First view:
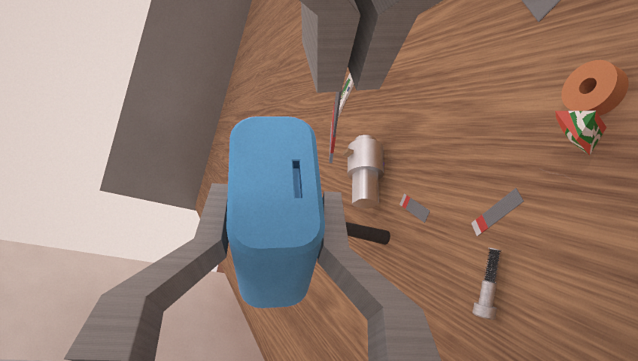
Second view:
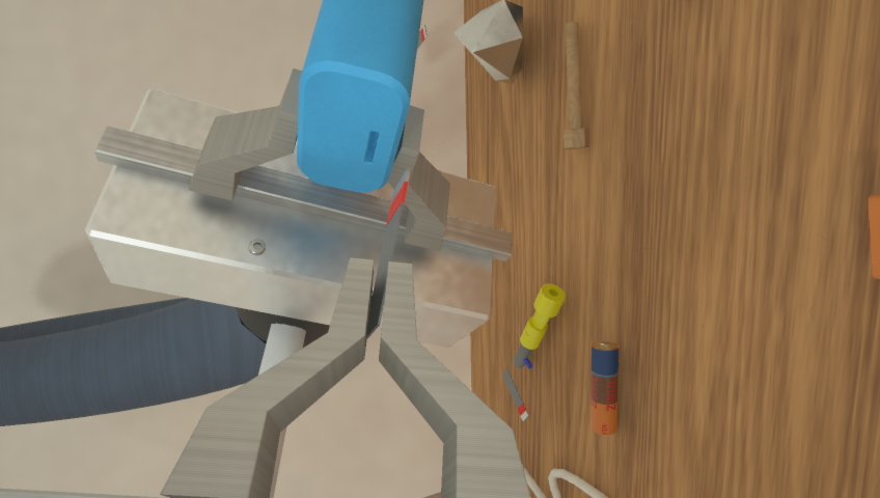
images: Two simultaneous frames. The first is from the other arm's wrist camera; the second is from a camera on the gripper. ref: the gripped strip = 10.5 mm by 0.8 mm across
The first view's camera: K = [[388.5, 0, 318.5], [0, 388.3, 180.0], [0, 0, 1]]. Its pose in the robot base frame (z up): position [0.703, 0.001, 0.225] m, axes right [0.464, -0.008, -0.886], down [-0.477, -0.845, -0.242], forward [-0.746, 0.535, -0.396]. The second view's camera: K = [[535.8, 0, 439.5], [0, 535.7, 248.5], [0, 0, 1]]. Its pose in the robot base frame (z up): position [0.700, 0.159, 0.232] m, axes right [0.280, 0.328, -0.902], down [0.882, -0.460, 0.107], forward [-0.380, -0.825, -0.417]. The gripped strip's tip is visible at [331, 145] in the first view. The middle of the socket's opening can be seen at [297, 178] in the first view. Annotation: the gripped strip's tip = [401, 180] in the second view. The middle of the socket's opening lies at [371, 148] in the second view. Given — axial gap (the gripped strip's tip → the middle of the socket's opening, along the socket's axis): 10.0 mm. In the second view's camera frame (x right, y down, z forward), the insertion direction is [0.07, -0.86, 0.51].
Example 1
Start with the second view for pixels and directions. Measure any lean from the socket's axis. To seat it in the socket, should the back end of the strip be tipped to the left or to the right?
right
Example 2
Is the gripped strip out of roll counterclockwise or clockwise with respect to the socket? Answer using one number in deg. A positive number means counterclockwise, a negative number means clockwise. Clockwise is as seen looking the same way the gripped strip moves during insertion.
-8.2
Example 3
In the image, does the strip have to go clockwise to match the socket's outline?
No.
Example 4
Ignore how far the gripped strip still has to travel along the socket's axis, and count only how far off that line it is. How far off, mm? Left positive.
-8 mm
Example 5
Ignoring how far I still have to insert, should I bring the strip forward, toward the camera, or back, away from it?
I should bring it back.
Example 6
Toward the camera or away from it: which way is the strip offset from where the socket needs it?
Toward
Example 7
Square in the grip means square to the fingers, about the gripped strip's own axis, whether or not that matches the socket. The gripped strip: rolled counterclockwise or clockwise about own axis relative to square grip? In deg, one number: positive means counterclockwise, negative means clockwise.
-15.3
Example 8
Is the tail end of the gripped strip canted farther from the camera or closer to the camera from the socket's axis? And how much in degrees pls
0.4° closer
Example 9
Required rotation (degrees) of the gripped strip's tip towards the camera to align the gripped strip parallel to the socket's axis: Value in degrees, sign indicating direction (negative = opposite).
0.4
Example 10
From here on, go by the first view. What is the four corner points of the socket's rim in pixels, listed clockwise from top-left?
[292, 160], [299, 160], [302, 197], [295, 197]
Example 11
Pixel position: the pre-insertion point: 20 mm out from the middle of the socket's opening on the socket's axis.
[303, 129]
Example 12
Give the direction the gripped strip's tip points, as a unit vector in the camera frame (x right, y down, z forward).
[-0.05, 0.53, 0.84]
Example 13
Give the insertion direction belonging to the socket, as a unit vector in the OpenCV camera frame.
[-0.11, 0.53, 0.84]
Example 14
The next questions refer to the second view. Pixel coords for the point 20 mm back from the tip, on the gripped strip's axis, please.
[387, 253]
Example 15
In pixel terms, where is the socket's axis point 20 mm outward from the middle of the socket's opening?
[359, 215]
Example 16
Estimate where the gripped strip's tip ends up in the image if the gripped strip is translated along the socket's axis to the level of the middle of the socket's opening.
[406, 147]
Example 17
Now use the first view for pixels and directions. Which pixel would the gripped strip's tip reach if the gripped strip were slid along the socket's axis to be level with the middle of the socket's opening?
[326, 168]
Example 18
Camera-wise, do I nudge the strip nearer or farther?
nearer
